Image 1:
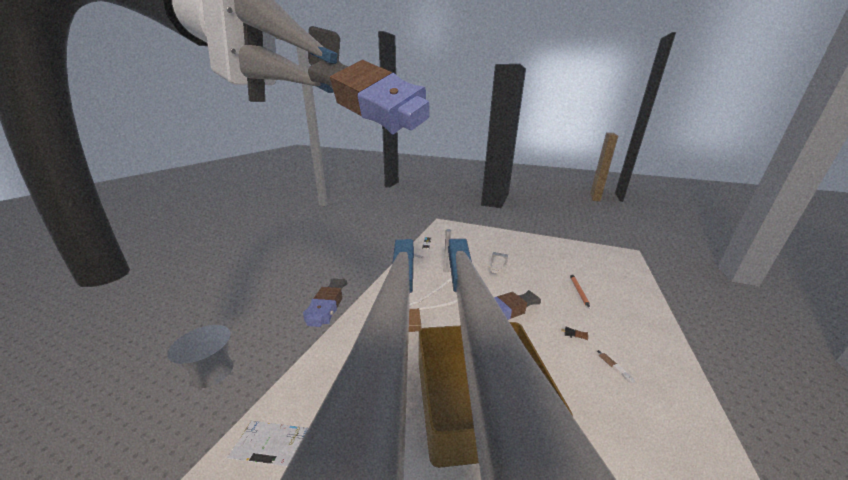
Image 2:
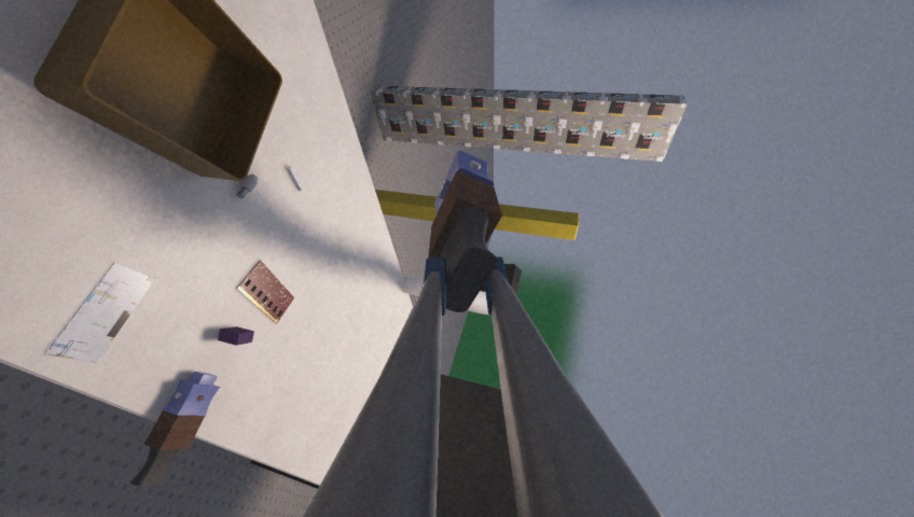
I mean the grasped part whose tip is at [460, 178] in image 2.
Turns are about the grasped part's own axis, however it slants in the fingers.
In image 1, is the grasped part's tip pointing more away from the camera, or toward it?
Toward
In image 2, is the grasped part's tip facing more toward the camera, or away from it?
Away
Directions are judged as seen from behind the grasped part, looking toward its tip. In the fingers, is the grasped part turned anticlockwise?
No
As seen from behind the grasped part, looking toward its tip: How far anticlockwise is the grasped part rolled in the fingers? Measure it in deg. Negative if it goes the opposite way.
-24
